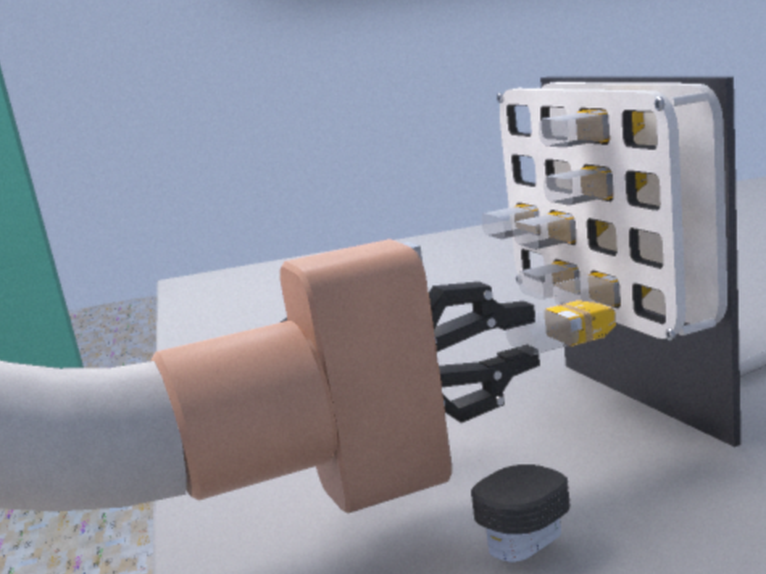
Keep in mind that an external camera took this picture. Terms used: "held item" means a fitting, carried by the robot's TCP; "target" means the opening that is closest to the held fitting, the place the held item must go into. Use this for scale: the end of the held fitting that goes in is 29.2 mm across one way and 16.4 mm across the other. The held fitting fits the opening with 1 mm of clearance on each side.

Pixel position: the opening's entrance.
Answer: (648, 303)
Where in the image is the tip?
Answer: (606, 314)
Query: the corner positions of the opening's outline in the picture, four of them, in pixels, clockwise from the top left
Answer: (632, 283), (664, 292), (665, 324), (634, 313)
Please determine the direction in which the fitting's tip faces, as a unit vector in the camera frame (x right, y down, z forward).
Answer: [0.89, -0.26, 0.39]
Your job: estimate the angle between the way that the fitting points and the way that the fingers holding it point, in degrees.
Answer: 0°
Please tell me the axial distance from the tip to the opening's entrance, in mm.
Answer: 29 mm
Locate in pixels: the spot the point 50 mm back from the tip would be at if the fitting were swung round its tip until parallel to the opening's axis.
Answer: (530, 334)
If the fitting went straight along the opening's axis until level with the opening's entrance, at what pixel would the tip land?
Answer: (648, 303)
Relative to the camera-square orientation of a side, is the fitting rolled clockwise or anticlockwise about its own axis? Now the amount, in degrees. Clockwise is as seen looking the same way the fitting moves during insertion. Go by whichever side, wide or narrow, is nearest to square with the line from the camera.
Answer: clockwise, 19°
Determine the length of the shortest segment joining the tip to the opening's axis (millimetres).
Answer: 0 mm
